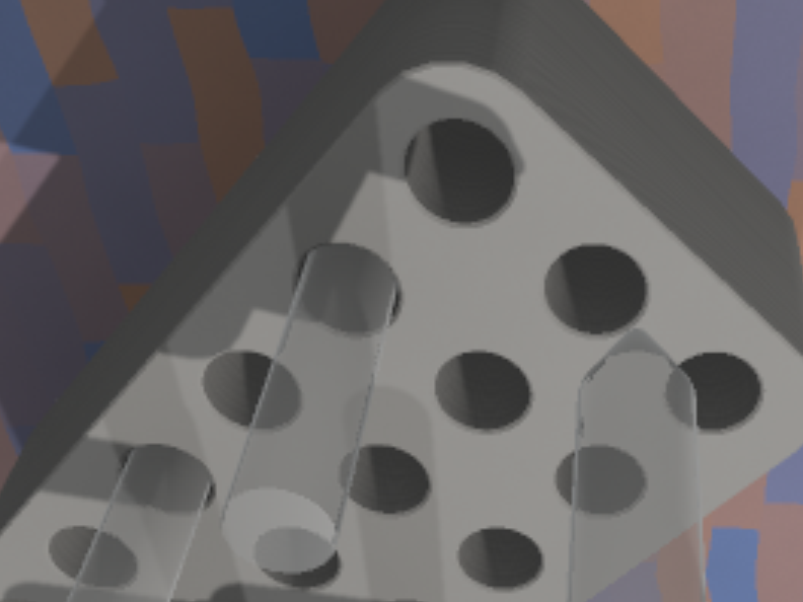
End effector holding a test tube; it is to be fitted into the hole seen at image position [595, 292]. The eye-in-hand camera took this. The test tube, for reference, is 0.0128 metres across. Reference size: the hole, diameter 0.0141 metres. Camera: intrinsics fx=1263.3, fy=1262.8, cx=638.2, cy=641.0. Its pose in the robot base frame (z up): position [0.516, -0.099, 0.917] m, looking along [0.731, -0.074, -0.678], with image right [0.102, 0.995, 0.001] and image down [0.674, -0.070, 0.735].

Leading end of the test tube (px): (636, 340)
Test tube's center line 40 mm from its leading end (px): (636, 588)
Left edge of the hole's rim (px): (544, 290)
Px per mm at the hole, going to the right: 7.3
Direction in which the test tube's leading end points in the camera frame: [0.00, -0.74, 0.68]
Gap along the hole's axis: 30.6 mm
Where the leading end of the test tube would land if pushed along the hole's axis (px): (636, 205)
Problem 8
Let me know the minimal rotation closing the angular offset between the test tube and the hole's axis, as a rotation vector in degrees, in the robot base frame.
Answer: [0, 0, 0]
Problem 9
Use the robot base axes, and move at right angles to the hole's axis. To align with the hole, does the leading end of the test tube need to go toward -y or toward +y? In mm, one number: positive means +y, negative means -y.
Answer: -7.0
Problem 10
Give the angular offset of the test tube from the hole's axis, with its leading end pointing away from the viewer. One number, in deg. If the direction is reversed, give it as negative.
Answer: 0.0
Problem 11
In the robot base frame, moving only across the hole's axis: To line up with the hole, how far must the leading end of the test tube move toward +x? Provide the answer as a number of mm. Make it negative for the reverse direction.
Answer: 12.1
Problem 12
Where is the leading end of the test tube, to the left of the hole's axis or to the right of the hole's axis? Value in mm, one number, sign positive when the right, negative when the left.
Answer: 5.3
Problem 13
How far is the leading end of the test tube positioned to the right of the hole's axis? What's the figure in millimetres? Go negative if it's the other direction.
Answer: 5.3
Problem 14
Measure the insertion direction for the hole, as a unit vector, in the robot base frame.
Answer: [0.00, 0.00, -1.00]
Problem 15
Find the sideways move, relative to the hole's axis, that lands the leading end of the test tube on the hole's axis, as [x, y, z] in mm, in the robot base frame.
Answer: [12.1, -7.0, 0.0]
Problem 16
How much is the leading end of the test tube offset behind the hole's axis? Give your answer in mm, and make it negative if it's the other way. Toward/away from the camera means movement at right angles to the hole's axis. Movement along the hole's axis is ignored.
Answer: -13.0
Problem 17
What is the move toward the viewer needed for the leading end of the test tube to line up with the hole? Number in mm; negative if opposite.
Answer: -13.0
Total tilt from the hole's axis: 0.0 degrees
